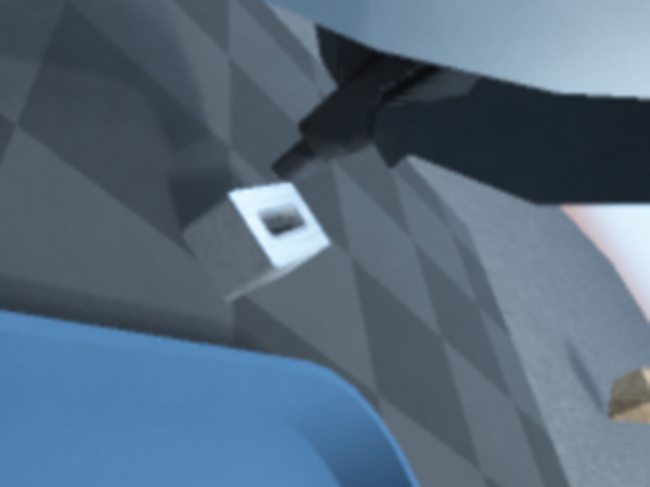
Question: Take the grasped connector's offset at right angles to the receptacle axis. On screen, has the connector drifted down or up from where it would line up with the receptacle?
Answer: Up
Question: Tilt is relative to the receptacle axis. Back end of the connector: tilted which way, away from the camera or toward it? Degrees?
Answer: Toward the camera, 10°
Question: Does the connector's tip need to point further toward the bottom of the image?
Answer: No
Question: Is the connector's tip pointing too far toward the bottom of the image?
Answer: Yes
